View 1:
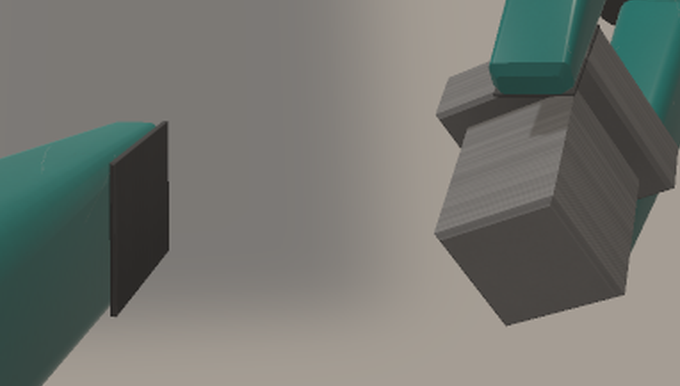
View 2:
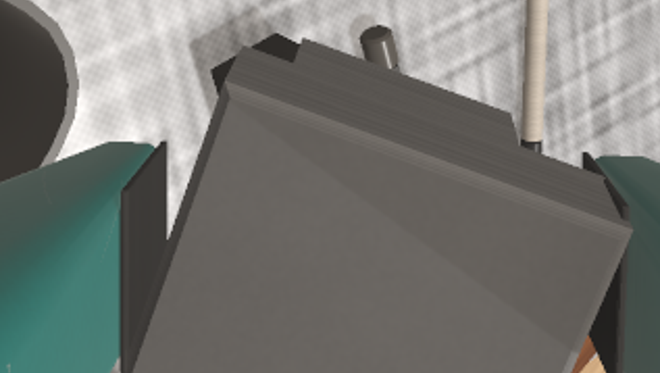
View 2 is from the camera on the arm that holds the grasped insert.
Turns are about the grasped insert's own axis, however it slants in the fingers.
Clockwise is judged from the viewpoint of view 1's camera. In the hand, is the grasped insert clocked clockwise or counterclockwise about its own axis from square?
Counterclockwise

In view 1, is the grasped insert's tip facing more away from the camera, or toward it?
Toward

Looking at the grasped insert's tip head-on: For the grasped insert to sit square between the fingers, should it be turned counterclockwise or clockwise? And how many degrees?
19 deg clockwise
